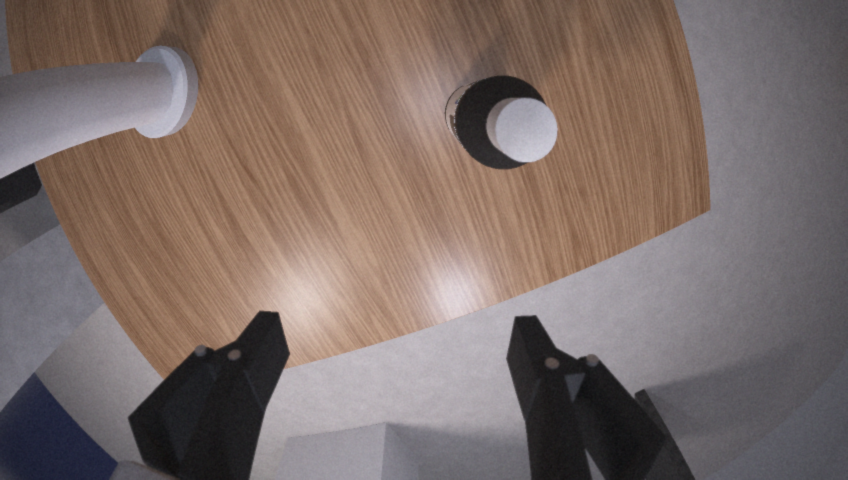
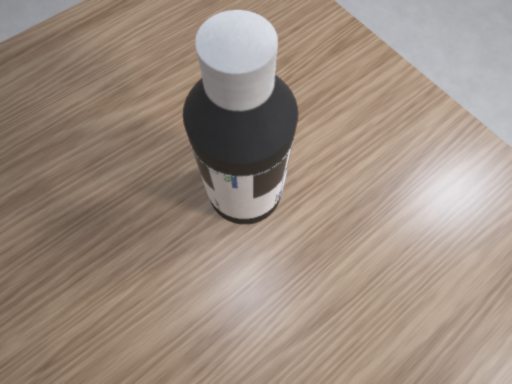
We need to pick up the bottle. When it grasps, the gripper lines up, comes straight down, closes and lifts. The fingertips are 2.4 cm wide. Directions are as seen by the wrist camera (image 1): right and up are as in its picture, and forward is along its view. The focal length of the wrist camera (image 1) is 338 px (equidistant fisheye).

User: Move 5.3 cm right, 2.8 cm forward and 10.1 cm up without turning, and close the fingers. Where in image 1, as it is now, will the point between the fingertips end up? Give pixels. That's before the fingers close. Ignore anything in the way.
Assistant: (506, 118)

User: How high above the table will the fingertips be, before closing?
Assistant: 11.0 cm

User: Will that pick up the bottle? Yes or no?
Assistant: Yes

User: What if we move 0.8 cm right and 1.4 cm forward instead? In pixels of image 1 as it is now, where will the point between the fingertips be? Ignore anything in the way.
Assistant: (415, 331)

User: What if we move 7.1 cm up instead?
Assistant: (394, 163)
